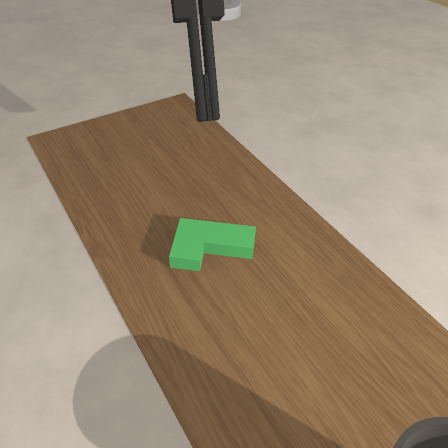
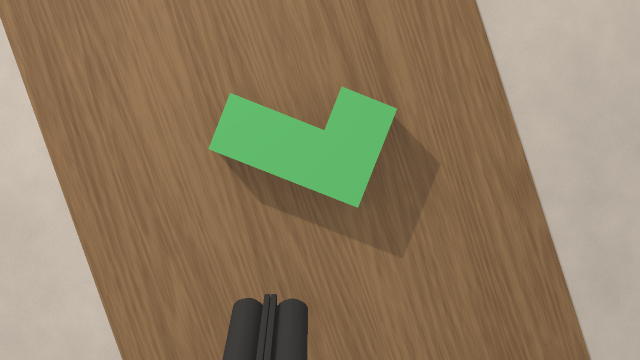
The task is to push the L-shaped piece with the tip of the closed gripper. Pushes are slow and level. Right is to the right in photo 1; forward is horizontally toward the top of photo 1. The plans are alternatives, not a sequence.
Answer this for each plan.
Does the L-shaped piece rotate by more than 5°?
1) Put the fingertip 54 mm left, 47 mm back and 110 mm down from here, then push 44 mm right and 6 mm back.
No.
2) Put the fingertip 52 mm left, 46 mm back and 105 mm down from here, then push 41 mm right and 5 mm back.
No.
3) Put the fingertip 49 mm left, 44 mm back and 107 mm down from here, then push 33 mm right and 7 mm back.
No.
